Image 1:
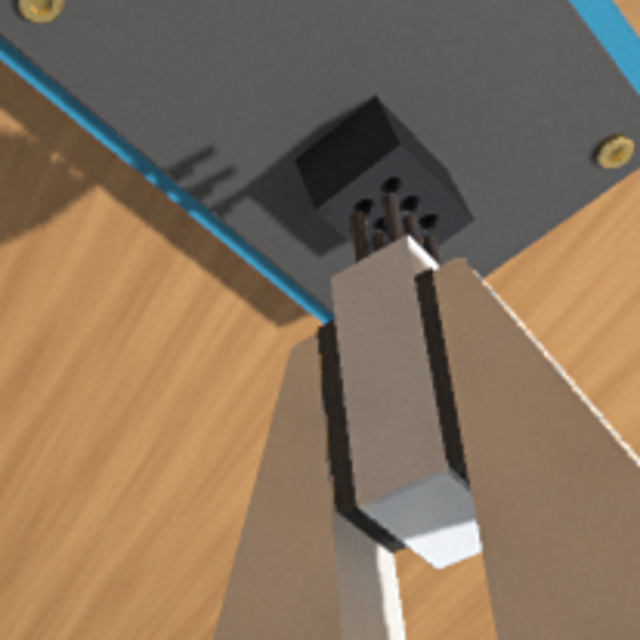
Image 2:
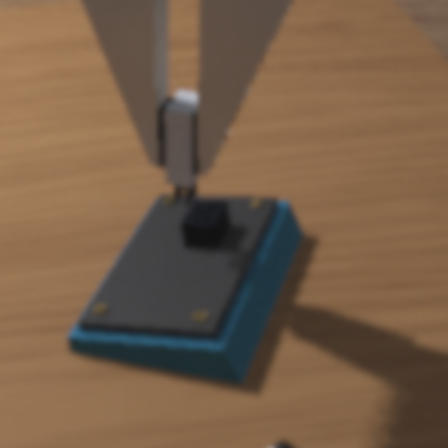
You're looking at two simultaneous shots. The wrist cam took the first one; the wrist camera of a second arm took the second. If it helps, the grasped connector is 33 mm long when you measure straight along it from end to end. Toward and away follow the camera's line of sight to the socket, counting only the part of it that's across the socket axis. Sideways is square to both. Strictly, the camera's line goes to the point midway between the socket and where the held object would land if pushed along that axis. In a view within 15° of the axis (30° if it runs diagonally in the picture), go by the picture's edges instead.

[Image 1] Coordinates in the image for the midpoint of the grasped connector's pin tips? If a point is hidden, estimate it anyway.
(393, 228)
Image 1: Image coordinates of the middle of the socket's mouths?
(396, 215)
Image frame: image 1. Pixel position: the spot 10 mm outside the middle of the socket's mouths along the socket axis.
(426, 278)
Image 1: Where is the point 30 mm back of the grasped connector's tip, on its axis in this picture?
(437, 493)
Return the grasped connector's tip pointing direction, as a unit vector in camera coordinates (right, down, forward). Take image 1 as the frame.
[0.00, -0.76, 0.65]
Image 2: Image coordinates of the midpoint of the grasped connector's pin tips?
(185, 197)
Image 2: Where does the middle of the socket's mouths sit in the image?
(204, 212)
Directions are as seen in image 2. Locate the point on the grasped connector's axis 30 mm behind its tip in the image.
(185, 110)
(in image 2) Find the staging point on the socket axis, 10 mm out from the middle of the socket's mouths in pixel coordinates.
(199, 184)
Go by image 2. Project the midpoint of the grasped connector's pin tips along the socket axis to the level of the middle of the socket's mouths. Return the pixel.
(191, 226)
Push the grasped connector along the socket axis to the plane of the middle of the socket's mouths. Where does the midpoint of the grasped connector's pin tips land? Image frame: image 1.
(363, 164)
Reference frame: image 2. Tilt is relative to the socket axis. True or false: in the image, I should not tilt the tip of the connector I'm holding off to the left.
True
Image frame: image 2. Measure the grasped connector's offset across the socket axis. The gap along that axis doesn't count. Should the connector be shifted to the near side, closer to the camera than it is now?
No
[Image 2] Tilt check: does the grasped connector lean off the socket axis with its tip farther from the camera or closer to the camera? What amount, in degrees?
Farther, 7 deg
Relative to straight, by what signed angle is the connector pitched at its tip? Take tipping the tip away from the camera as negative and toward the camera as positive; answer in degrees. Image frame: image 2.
-7°
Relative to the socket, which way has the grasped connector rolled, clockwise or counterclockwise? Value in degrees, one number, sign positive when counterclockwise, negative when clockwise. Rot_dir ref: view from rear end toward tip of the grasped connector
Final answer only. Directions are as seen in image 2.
-1
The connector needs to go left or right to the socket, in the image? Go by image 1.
Right
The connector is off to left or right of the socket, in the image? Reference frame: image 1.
Left
